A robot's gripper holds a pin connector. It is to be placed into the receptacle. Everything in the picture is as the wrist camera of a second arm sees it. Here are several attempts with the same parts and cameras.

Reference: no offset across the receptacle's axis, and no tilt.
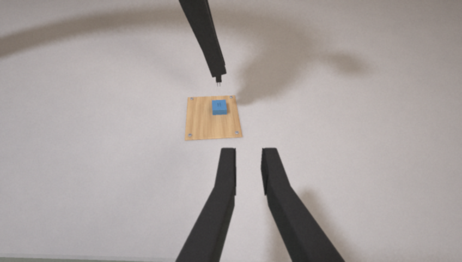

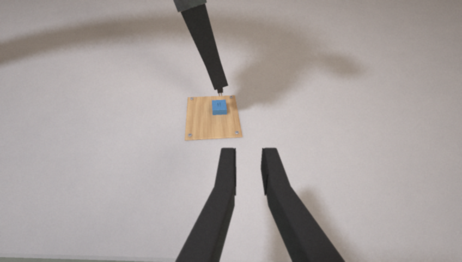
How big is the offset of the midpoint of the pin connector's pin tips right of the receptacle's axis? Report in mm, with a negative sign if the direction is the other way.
1.5

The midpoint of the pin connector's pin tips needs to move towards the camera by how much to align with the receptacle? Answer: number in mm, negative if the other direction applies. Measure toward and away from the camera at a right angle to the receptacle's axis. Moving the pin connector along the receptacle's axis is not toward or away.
-1.4

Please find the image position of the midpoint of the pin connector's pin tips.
(220, 94)

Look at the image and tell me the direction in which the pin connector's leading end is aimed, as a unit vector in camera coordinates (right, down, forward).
[0.02, 0.66, 0.75]

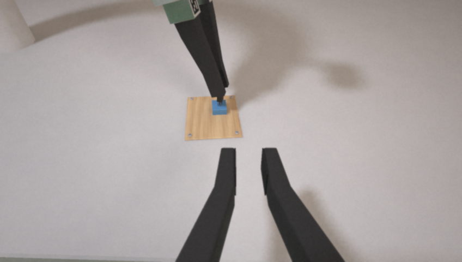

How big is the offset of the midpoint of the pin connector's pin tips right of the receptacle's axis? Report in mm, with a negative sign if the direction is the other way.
1.5

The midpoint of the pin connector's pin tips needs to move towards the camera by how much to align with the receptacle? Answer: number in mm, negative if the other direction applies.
-0.5

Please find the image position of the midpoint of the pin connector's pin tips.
(220, 104)

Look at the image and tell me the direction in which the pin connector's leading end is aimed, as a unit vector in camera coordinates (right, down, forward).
[-0.02, 0.76, 0.65]

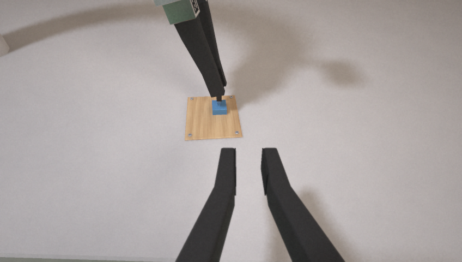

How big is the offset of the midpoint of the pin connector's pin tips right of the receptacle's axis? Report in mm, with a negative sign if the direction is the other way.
0.0

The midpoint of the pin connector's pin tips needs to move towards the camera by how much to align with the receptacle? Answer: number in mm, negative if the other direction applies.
0.0

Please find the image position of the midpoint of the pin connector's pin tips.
(219, 103)

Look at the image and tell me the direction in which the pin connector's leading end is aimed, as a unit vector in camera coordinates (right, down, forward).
[-0.02, 0.73, 0.68]

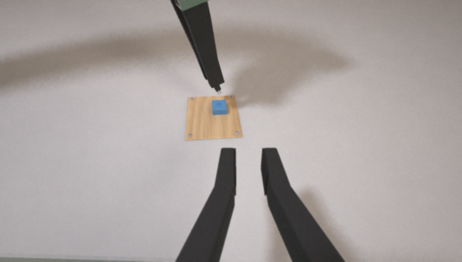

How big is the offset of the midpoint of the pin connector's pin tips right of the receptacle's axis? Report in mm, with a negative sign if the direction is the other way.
0.4

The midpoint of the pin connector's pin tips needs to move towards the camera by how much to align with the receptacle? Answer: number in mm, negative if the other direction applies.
-1.1

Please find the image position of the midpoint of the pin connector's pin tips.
(219, 92)

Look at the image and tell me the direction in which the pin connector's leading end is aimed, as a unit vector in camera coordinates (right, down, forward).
[0.28, 0.65, 0.71]

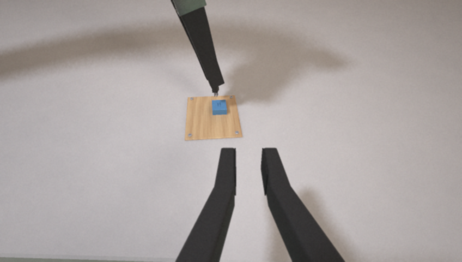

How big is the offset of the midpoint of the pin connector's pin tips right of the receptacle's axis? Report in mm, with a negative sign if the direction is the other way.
-3.1

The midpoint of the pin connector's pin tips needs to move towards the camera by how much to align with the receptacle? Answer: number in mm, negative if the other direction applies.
1.6

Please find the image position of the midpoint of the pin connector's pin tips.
(216, 96)

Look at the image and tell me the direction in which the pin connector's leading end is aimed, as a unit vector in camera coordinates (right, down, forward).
[0.06, 0.83, 0.55]

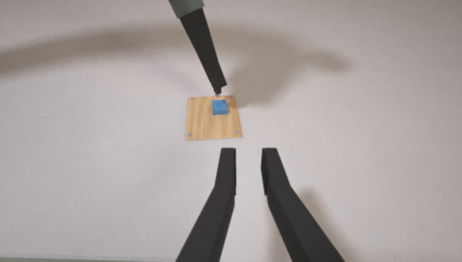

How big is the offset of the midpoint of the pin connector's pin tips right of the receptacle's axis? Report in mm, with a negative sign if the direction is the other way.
-1.5

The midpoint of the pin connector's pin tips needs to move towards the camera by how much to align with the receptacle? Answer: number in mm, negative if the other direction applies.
-0.8

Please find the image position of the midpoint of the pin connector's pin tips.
(217, 96)

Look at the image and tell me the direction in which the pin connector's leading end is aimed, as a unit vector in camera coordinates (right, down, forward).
[-0.02, 0.76, 0.65]

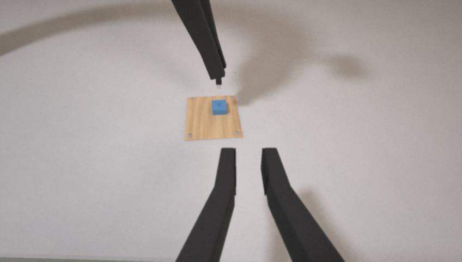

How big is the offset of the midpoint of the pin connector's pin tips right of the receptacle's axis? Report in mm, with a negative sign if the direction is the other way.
0.0

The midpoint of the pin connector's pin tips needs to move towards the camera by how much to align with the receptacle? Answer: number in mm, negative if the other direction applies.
0.1

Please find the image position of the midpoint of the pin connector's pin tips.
(218, 87)

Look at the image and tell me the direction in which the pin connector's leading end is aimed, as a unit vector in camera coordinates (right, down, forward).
[-0.02, 0.74, 0.68]
